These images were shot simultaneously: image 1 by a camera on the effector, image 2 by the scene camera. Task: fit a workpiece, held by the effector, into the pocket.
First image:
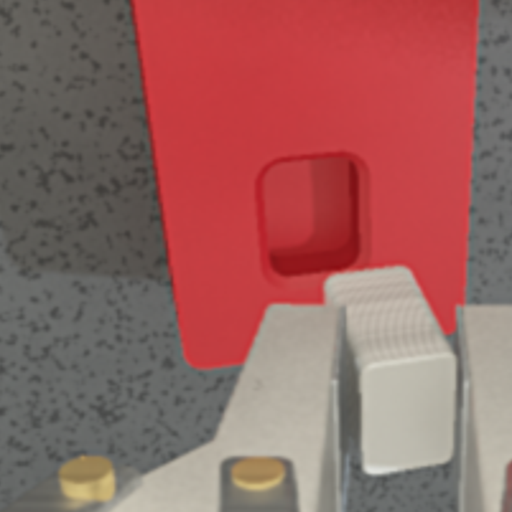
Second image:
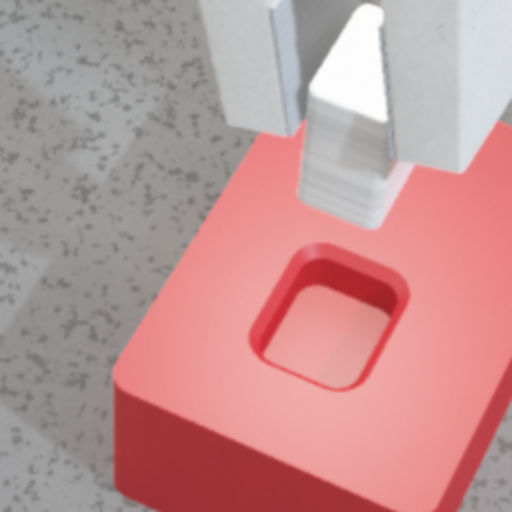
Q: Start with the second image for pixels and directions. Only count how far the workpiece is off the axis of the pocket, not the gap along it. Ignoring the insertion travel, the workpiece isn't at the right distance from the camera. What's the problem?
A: It's too far from the camera.

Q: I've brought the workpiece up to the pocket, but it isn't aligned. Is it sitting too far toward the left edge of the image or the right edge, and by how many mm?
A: The right edge, 1.2 mm

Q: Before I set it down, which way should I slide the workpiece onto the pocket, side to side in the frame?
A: Left
